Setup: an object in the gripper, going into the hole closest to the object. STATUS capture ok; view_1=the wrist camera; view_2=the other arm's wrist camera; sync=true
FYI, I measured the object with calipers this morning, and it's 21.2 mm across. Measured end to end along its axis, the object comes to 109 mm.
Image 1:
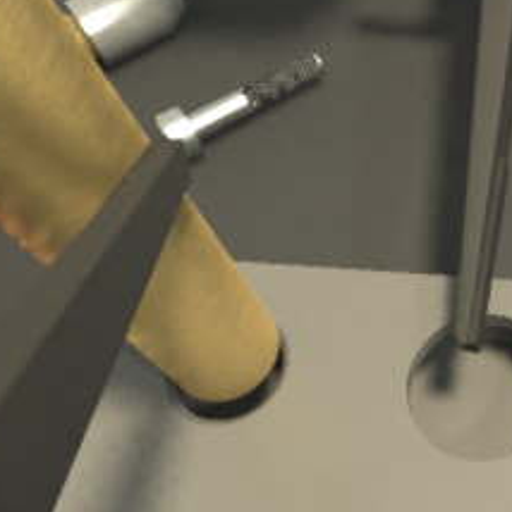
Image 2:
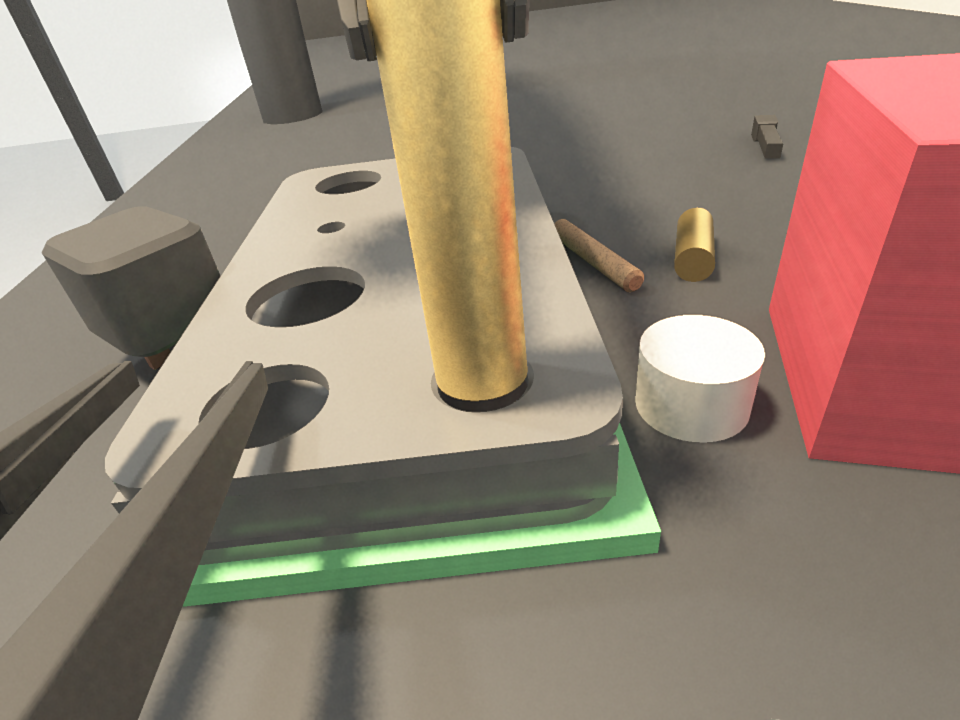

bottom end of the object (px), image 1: (225, 349)
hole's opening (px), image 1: (227, 365)
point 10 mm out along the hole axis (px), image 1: (212, 345)
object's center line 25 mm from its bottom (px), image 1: (183, 301)
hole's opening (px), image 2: (482, 377)
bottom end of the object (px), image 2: (481, 372)
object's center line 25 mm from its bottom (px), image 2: (468, 272)
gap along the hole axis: 3 mm
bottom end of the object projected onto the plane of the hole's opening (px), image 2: (482, 383)
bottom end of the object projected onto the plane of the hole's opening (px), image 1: (230, 355)
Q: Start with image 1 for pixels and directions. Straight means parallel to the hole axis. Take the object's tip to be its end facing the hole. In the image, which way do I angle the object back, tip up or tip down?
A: Tip down
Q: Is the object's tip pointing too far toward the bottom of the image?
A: No
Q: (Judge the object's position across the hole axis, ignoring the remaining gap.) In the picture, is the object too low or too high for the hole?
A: It's too high in the picture.
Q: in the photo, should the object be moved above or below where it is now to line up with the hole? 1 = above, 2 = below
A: 2
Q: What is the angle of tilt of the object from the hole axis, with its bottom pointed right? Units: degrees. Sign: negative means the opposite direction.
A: 0
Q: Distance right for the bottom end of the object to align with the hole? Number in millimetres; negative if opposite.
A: 0
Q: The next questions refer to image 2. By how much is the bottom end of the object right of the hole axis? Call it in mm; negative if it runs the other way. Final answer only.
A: 0
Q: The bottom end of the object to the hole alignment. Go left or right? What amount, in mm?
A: 0 mm
